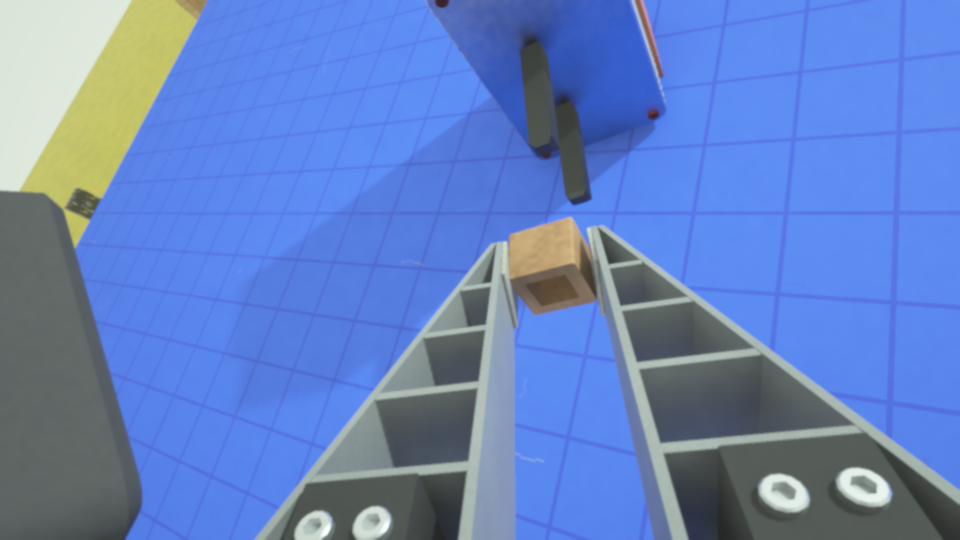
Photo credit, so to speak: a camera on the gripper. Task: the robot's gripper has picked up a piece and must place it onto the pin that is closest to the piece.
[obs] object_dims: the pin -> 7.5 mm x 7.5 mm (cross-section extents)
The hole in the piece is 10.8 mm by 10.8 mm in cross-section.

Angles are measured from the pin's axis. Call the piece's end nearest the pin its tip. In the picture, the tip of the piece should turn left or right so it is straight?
left
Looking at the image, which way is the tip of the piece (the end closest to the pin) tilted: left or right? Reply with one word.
right
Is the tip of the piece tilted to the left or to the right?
The tip is tilted to the right.
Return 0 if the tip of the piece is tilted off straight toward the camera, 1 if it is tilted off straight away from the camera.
1
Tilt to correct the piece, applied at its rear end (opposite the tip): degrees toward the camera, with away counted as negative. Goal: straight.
-10.2°
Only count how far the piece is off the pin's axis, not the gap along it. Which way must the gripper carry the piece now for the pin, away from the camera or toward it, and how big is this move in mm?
Away from the camera, 3.6 mm.
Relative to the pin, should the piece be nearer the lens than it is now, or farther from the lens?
Farther
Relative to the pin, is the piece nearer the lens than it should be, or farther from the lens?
Nearer
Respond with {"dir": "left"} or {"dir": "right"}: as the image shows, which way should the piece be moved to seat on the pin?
{"dir": "right"}
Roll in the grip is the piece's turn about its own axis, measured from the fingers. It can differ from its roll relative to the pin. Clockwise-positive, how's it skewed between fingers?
-14.5°
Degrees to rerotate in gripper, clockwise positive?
+14.5°
